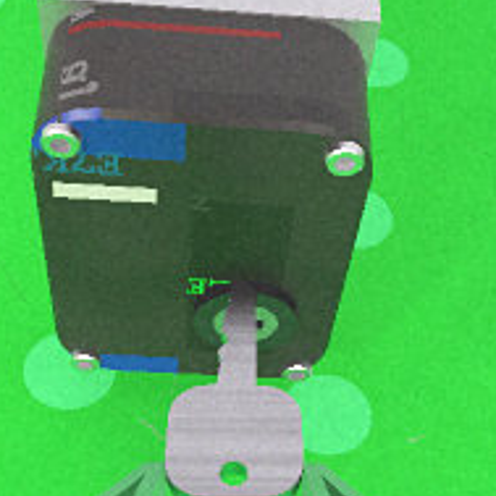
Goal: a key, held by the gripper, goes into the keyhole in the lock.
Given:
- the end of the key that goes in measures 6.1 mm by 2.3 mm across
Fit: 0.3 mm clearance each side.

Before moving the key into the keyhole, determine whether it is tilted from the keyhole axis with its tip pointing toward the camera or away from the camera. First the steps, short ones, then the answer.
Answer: If it were straight, the key would be seen about 54° from end-on
It's seen about 47° from end-on
Its rear end leans 54 - 47 = 7° toward the camera, so its tip points away from the camera
Answer: away

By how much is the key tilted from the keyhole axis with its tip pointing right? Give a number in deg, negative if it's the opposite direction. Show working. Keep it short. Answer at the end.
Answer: Tip at (237, 284)
30 mm back along its center line: (234, 437)
If it were straight, that would be at (234, 450)
The difference has a component of 0.6 px right
At about 6.93 px/mm, that's 0.6 / 6.93 = 0.1 mm
Its rear end leans asin(0.1 / 30) = 0° that way
Answer: 0

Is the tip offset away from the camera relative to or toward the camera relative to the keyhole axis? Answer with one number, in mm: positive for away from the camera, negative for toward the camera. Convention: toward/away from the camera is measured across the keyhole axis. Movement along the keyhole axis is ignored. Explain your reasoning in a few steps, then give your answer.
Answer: Tip at (237, 284), keyhole at (245, 323)
Gap along the axis ≈ 9.6 mm
Pushed straight in, it lands at (238, 237)
Its miss has a component of 85.6 px toward the camera
Scale that way ≈ 3.37 px/mm
Offset = 85.6 / 3.37 = 25.4 mm
Answer: -25.4
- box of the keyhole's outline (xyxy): [227, 318, 264, 329]
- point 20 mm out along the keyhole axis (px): (243, 417)
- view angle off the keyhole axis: 56°
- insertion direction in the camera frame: [0.01, -0.85, 0.53]
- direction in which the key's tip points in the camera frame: [0.00, -0.78, 0.63]
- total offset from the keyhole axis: 25.4 mm
